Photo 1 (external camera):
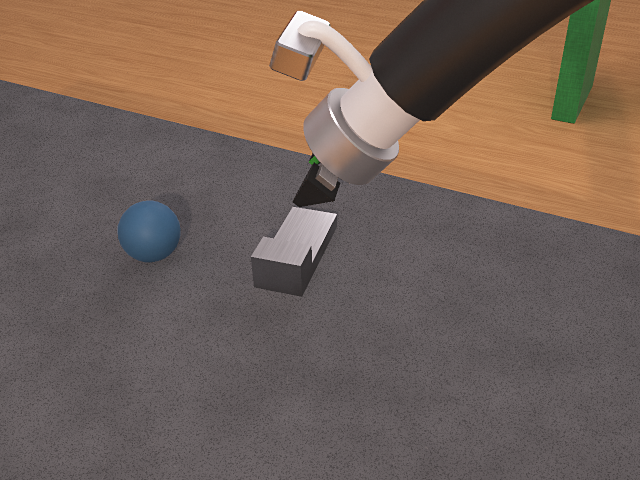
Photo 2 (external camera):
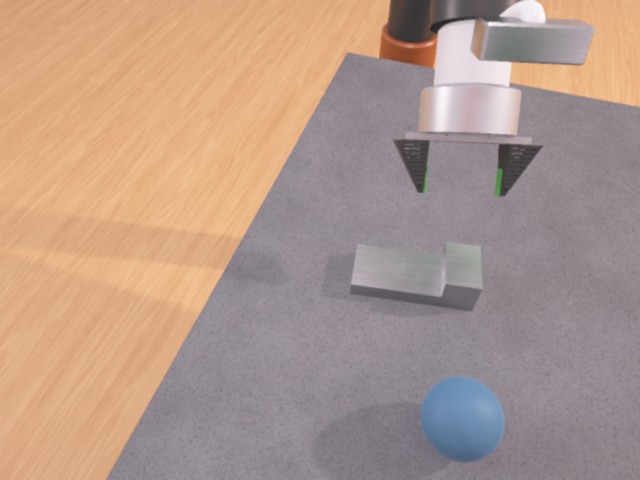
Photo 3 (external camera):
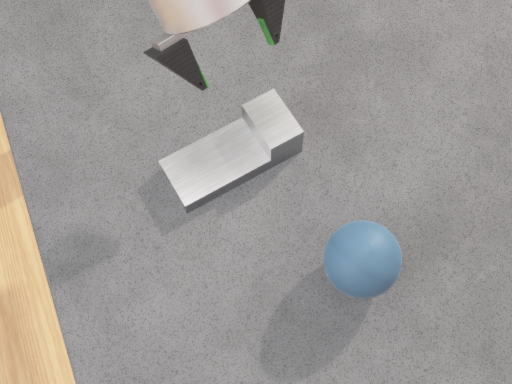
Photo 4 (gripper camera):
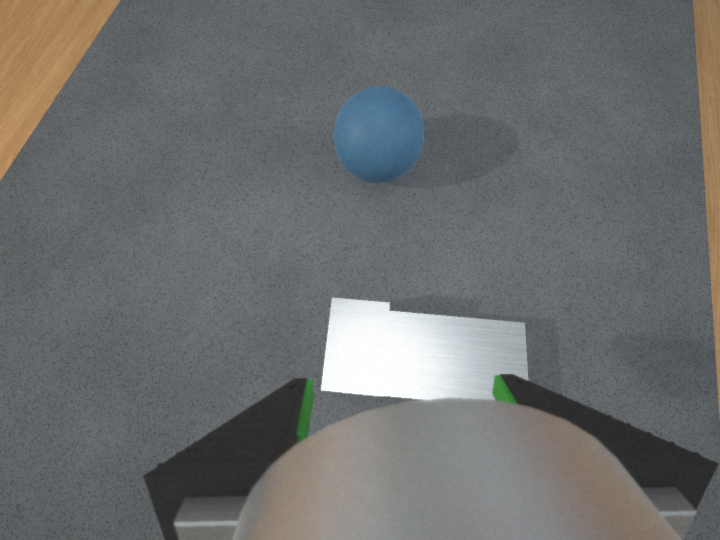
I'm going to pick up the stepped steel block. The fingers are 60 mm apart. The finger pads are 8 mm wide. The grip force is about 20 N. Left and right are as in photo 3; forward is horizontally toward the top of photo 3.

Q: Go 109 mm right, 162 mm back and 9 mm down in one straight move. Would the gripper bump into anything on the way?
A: No
